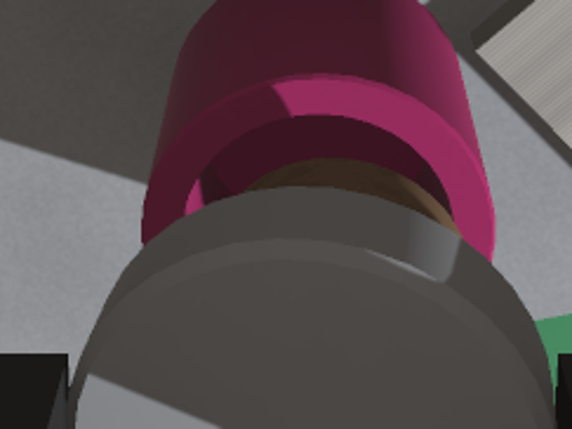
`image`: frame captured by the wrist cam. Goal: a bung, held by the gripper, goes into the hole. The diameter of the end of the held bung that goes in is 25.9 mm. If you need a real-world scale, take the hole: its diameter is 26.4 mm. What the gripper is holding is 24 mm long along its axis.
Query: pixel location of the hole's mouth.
(318, 237)
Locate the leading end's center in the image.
(340, 276)
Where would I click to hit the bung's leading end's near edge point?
(338, 158)
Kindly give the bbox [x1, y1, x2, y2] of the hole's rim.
[182, 114, 454, 354]
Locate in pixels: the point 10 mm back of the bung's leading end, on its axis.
(327, 345)
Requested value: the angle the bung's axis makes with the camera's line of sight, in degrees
34
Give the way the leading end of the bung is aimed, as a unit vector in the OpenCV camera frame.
[0.12, -0.27, 0.95]
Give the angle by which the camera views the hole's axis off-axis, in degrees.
32
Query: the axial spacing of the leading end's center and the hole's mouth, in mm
10
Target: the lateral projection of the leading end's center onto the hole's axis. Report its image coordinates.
(318, 297)
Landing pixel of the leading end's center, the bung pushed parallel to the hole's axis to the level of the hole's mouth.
(338, 218)
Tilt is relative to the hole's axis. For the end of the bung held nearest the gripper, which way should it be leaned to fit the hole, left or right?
right
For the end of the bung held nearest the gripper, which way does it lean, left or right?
left
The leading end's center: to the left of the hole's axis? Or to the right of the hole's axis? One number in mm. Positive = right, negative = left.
2
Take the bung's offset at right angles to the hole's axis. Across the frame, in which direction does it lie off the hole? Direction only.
right
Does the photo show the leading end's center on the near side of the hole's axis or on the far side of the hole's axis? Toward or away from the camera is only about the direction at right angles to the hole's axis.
near side
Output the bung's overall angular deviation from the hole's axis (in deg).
7
